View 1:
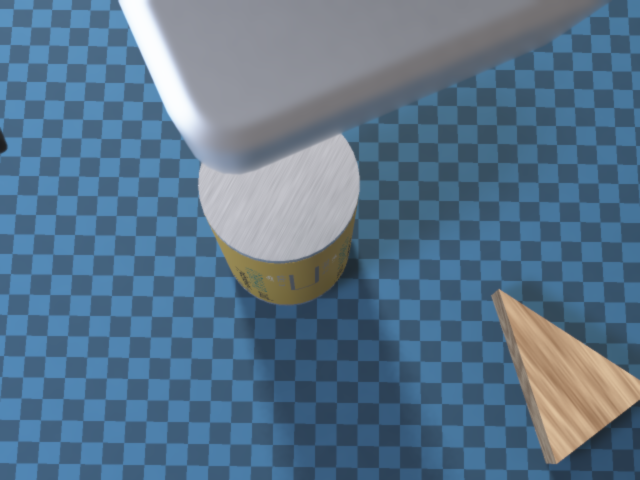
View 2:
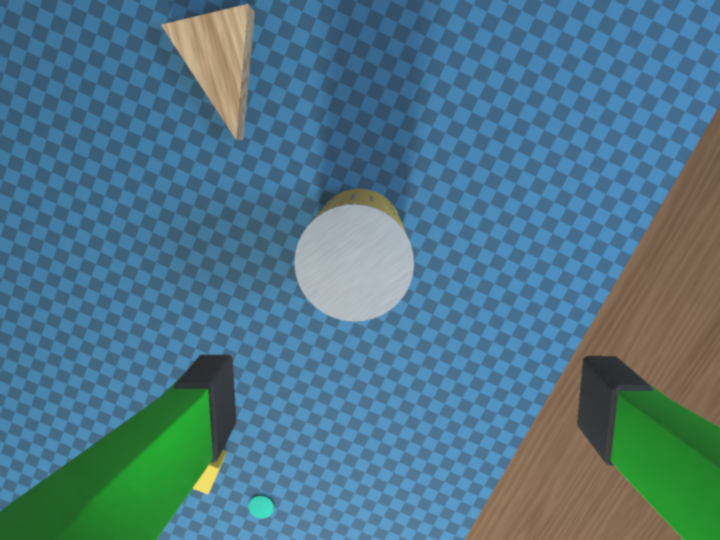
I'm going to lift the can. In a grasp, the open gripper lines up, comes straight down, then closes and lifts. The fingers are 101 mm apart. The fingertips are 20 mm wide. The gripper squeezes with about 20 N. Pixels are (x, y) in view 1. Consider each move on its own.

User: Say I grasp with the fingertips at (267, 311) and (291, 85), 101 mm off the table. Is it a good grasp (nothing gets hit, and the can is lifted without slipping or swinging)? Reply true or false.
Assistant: true

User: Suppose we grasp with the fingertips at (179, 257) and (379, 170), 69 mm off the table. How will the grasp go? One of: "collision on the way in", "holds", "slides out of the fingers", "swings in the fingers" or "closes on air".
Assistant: holds

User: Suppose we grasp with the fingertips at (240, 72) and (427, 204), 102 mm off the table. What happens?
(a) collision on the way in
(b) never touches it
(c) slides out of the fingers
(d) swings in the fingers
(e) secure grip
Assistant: c

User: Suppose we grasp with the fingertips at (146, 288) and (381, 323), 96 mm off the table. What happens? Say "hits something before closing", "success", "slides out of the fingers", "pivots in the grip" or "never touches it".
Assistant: never touches it

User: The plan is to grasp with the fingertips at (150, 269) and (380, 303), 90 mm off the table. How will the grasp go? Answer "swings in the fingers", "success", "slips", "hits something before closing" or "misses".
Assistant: slips

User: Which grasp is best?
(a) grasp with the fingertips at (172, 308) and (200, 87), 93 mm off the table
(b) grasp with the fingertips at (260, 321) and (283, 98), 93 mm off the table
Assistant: (b)
